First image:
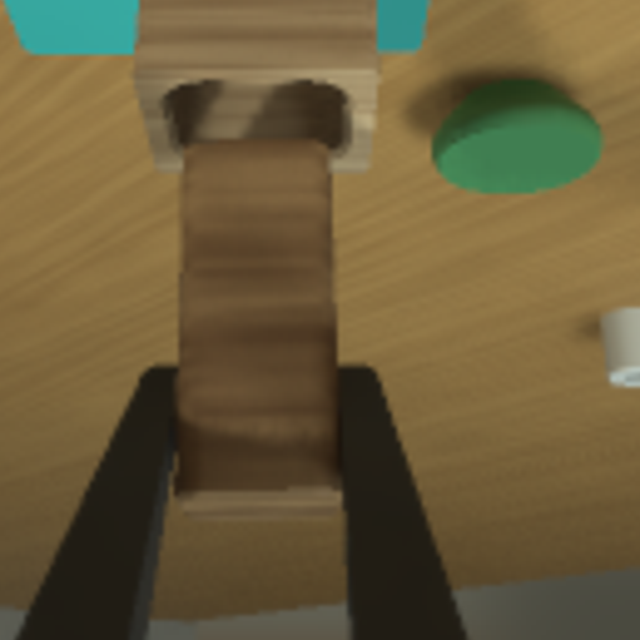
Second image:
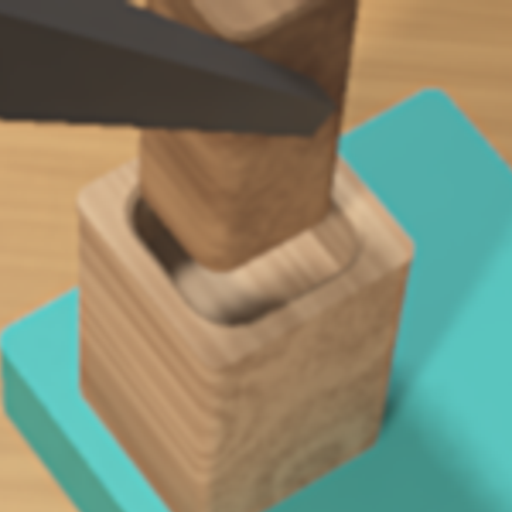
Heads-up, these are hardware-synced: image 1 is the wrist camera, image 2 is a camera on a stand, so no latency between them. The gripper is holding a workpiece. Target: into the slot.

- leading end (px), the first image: (258, 167)
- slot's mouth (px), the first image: (259, 126)
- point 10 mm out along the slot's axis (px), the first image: (258, 186)
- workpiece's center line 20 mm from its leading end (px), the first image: (259, 300)
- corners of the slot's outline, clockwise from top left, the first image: (164, 83), (347, 83), (342, 163), (181, 163)
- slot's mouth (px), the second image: (244, 223)
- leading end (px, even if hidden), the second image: (233, 197)
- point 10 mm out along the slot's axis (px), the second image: (248, 180)
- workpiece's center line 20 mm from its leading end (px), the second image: (242, 99)
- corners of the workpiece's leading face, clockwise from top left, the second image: (133, 180), (251, 116), (334, 214), (214, 279)
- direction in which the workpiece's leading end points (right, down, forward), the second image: [0.01, 0.41, 0.91]
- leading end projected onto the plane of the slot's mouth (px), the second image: (230, 231)
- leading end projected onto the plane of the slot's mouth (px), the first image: (259, 118)

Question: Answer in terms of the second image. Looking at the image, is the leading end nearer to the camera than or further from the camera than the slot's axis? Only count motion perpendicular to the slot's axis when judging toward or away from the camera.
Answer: nearer

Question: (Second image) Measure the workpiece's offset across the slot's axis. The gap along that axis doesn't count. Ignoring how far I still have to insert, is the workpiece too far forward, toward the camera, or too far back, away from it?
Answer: It's too far forward.

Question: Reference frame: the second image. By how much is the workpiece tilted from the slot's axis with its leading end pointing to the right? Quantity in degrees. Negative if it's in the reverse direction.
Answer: 0

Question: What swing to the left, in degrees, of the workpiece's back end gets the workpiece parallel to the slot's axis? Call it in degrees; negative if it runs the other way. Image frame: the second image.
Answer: 0

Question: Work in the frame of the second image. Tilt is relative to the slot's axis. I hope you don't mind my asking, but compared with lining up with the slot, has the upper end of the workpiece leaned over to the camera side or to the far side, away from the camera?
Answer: Far side

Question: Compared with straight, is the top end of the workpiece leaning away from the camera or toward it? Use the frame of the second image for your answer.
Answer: Away

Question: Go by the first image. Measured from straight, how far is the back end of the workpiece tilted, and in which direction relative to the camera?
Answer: 2°, away from the camera

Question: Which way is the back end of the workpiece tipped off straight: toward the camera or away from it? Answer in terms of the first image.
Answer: The back end is tipped away from the camera.
